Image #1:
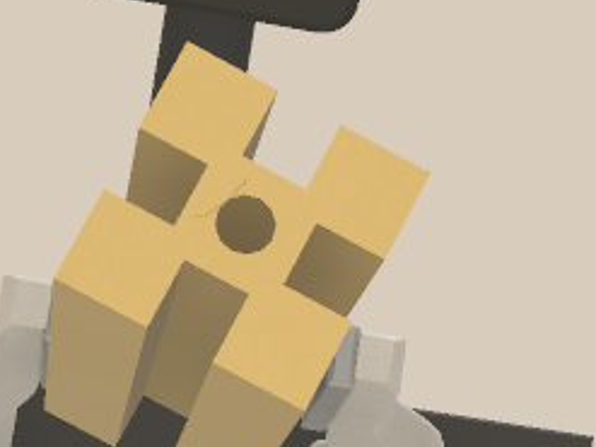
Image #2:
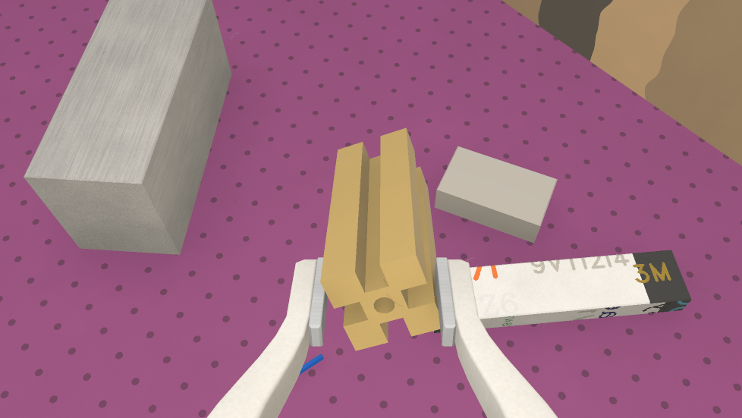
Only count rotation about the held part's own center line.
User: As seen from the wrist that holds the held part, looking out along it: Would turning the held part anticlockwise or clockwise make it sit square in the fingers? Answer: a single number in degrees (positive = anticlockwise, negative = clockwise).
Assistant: -19
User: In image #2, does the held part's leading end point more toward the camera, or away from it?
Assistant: Away
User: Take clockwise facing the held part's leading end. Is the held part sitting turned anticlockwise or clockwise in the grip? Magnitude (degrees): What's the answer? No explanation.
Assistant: 19° clockwise
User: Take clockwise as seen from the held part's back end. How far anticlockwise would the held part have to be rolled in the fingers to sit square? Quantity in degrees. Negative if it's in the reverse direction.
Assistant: -19
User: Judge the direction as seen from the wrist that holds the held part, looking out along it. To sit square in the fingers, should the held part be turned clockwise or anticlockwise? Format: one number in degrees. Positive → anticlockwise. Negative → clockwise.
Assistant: -19
